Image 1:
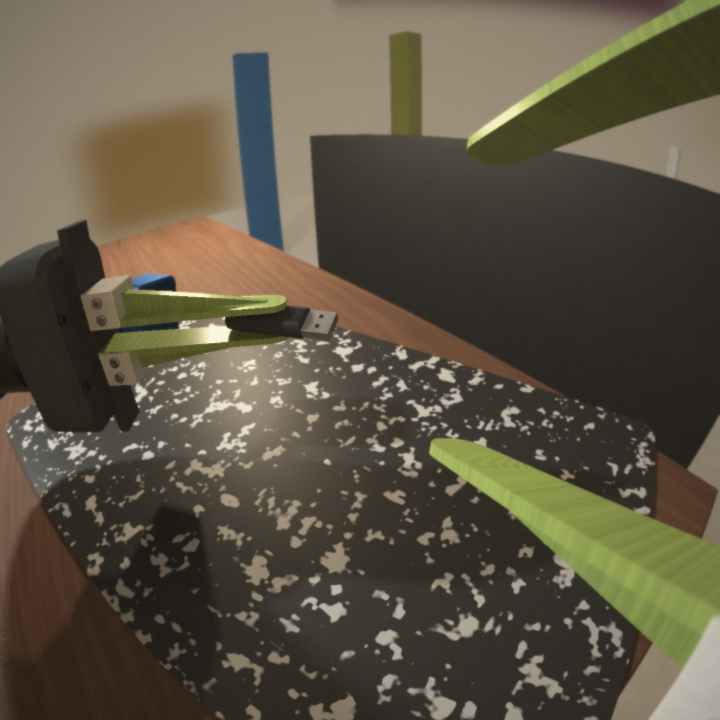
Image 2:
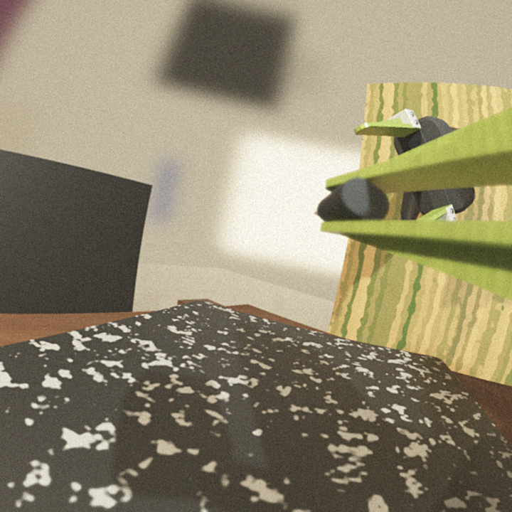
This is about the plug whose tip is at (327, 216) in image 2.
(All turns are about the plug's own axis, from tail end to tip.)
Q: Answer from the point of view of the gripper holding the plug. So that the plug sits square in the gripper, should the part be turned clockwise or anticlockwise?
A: Anticlockwise
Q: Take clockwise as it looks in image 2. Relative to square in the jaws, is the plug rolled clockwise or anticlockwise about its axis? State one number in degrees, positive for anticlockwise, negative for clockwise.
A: -22.5
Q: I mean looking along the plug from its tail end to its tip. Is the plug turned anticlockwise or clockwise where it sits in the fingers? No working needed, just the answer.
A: Clockwise
